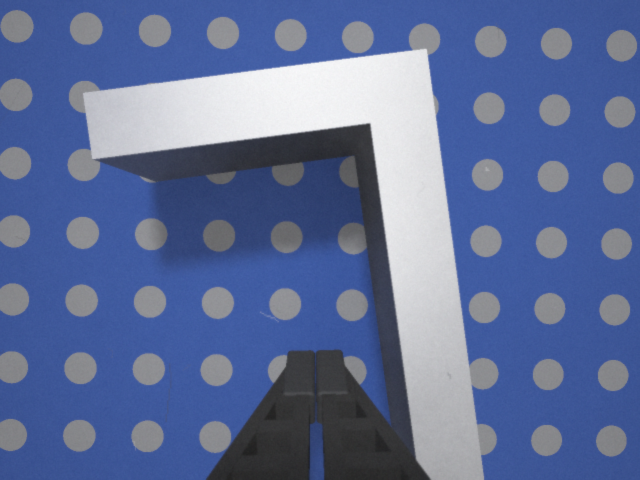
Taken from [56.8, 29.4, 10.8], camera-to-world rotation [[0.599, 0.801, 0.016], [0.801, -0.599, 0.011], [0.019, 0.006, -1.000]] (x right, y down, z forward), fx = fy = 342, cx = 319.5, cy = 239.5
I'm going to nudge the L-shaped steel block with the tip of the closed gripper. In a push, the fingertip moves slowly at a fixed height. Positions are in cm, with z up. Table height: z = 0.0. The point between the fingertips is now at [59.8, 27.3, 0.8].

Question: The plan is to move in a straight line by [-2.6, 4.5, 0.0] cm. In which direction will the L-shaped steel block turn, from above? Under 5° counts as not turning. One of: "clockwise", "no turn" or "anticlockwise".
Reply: anticlockwise
